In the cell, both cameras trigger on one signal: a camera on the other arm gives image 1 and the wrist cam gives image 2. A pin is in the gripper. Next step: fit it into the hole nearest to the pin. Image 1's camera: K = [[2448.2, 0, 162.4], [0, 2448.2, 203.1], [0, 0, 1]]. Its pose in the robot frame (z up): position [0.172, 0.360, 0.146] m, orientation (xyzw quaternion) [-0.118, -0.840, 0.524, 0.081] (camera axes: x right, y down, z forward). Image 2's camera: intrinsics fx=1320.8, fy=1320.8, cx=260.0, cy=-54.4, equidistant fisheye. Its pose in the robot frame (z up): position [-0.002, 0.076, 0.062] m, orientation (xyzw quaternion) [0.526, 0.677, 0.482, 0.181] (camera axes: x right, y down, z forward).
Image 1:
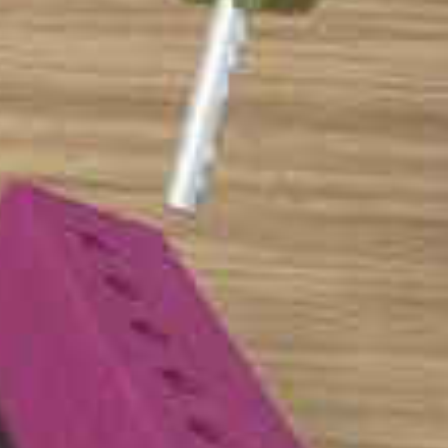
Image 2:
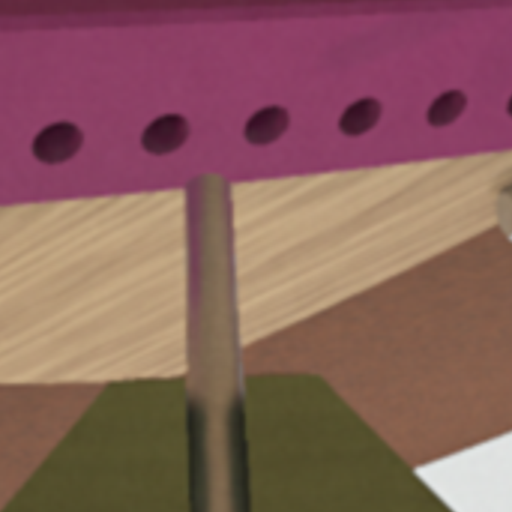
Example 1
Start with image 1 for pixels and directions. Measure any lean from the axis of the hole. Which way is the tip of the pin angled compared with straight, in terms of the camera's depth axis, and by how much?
Toward the camera, 17°

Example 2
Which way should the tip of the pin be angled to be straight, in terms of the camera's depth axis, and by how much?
Away from the camera, 17°

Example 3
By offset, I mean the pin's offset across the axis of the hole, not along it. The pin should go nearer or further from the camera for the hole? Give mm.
Nearer, 1.3 mm.

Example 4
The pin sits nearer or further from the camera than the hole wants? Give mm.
Further, 1.3 mm.

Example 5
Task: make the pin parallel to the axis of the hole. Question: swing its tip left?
yes

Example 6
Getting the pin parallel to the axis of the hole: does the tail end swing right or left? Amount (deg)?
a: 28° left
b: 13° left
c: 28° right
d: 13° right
d

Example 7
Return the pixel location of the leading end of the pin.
(180, 211)

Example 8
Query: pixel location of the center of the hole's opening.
(124, 287)

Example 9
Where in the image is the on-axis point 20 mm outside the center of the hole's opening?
(204, 134)

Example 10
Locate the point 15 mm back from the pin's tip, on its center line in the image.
(214, 82)

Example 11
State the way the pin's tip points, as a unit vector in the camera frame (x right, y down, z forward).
[-0.25, 0.97, -0.01]

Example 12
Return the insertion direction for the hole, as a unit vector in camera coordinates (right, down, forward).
[-0.45, 0.85, 0.27]

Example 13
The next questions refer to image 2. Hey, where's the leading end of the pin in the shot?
(207, 188)

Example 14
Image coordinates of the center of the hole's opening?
(165, 134)

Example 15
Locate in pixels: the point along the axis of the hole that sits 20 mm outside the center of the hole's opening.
(249, 277)

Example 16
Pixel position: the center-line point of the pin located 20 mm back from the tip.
(214, 363)

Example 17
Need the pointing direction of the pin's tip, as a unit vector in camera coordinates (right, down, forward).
[-0.05, -0.54, 0.84]

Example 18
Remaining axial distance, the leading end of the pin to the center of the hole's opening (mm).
10.5 mm

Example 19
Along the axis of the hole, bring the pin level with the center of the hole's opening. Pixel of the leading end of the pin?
(165, 117)

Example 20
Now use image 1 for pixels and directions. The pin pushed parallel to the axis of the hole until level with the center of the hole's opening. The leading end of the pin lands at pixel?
(138, 290)

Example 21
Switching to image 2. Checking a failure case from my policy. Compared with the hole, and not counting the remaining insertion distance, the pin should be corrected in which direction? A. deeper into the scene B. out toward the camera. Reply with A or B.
A

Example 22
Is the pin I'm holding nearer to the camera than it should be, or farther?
It's nearer than it should be.
